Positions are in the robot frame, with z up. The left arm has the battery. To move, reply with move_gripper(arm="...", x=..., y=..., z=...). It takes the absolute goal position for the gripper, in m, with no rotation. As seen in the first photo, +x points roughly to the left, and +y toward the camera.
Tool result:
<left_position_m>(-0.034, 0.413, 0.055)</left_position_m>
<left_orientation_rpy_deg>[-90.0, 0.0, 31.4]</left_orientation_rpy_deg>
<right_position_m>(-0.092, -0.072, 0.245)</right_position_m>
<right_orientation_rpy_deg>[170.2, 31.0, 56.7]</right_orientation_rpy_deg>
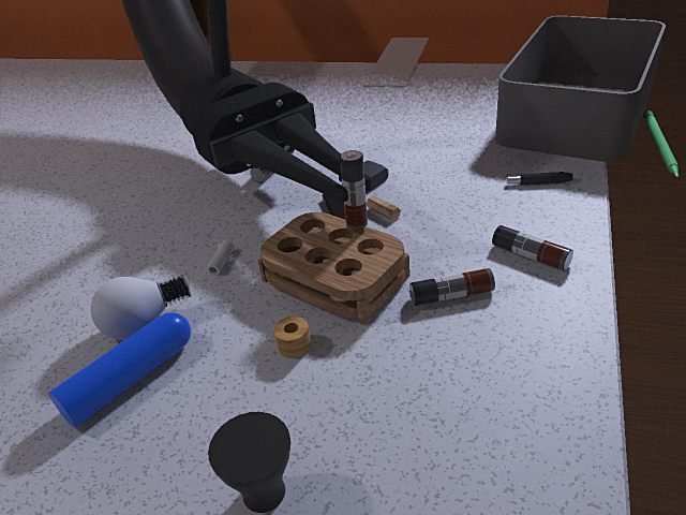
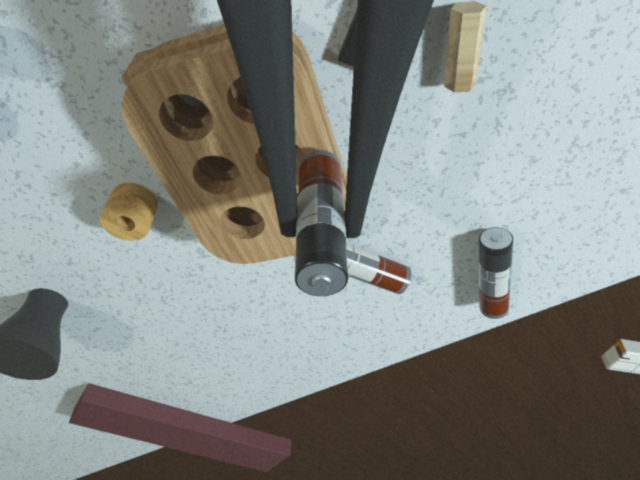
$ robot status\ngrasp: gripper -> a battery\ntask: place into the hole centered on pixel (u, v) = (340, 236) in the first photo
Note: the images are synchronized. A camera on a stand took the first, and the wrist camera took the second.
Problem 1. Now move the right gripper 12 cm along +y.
move_gripper(arm="right", x=-0.092, y=0.048, z=0.245)
